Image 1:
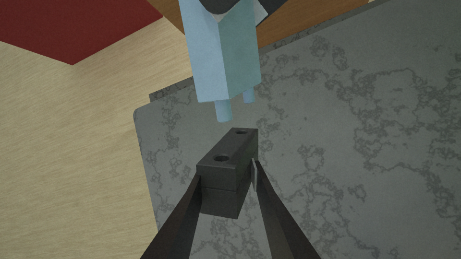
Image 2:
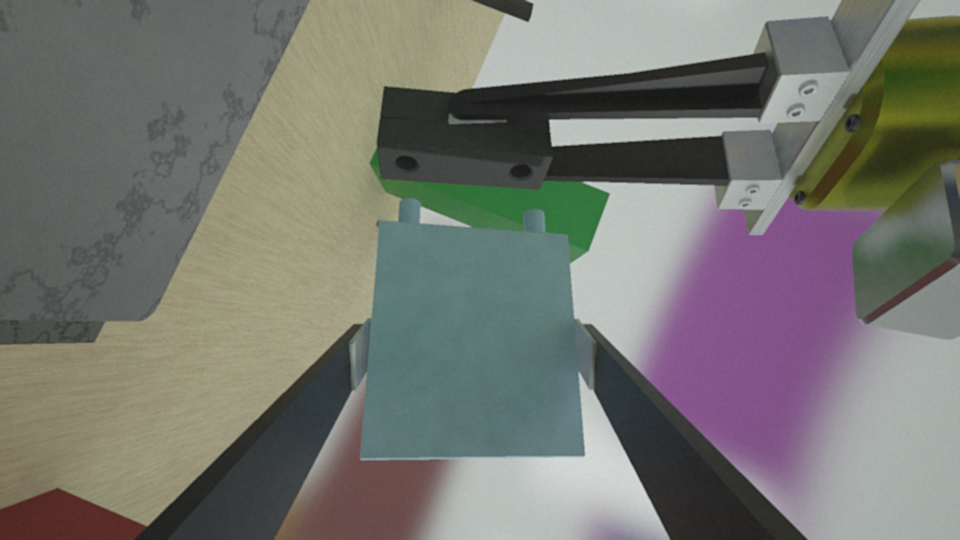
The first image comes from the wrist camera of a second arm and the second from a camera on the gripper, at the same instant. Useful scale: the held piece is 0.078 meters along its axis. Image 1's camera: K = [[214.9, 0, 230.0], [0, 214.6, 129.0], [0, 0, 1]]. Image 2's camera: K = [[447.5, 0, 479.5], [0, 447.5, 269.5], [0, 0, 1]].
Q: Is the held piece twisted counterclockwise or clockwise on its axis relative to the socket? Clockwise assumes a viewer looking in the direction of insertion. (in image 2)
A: Clockwise
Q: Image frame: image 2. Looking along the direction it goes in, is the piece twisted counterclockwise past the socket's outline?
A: No.
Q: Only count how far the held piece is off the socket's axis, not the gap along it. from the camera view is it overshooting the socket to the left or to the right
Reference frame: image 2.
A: to the right
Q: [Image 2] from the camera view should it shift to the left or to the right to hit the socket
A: to the left
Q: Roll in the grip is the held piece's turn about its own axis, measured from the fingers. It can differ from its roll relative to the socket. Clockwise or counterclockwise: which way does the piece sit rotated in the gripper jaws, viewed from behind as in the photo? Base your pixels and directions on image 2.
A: Clockwise
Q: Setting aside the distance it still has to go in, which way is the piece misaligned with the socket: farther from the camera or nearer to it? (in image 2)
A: Nearer
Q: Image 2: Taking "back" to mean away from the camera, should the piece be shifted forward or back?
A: back
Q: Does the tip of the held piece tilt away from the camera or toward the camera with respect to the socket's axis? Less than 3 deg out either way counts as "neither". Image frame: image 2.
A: Toward
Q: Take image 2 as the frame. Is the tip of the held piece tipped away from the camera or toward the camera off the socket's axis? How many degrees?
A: Toward, 6 deg
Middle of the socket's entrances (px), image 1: (233, 142)
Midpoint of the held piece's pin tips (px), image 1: (239, 110)
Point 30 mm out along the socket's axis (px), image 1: (231, 92)
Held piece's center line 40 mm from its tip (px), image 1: (228, 32)
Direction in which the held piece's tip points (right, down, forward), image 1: [0.15, 0.95, 0.27]
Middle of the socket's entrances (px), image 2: (464, 168)
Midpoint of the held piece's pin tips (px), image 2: (473, 207)
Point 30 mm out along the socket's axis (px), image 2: (463, 238)
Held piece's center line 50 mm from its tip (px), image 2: (473, 356)
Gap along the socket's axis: 20.5 mm
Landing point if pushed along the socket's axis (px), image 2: (473, 160)
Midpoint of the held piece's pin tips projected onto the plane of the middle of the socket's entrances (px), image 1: (240, 145)
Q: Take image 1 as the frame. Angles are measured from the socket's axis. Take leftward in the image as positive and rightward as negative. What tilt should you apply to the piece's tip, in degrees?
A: 6°
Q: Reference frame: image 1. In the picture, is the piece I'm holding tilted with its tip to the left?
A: No
